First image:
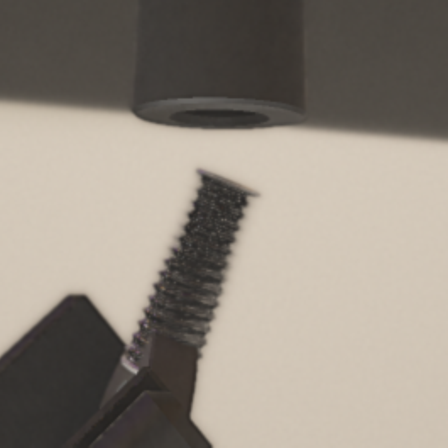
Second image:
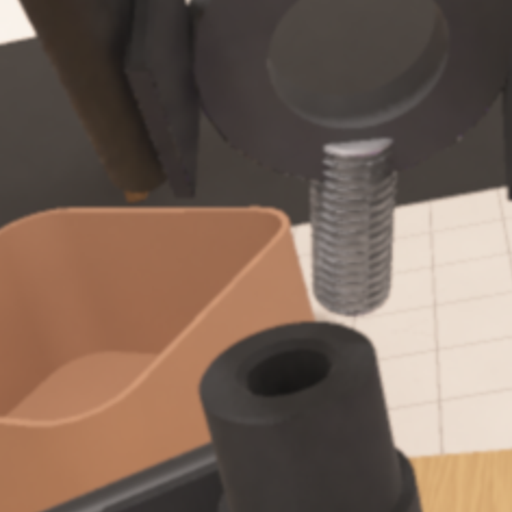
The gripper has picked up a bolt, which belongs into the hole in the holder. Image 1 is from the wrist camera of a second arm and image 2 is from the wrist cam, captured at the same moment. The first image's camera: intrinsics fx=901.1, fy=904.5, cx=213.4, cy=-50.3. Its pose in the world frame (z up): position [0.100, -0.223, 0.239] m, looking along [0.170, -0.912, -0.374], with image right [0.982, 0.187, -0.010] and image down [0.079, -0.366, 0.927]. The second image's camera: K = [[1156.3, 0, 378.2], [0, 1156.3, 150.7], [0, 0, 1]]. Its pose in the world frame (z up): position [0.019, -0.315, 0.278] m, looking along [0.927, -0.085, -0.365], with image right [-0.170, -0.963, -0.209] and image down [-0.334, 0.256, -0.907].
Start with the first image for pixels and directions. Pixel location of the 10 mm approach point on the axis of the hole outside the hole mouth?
(217, 223)
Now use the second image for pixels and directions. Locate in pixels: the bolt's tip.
(351, 289)
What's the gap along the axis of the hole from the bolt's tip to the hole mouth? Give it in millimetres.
5.1 mm
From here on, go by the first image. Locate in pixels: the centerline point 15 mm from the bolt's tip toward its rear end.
(176, 322)
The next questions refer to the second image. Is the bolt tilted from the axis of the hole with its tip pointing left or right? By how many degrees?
Left, 7.8°
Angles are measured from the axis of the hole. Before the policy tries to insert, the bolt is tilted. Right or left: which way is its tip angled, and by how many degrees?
Left, 7.8 degrees
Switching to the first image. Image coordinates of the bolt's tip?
(229, 179)
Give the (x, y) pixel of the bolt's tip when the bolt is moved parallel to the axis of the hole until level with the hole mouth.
(229, 130)
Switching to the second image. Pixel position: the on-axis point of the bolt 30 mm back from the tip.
(354, 31)
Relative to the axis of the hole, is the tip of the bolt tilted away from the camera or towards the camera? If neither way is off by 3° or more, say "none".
Away
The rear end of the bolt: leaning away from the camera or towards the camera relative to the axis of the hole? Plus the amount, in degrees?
Towards, 19.2°
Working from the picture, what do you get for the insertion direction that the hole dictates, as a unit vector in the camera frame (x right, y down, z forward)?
[0.17, 0.92, 0.36]
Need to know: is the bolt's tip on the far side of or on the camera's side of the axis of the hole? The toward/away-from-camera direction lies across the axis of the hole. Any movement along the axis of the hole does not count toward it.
Far side
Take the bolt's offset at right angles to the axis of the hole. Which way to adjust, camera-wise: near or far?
Near.
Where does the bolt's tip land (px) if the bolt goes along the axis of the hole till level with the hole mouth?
(360, 333)
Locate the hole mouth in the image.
(286, 366)
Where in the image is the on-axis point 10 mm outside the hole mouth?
(265, 275)
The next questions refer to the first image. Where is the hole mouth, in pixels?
(219, 118)
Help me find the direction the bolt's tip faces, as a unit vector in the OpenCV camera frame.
[0.36, -0.90, 0.25]
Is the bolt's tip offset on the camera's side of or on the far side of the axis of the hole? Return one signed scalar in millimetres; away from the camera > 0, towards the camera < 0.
+8.2
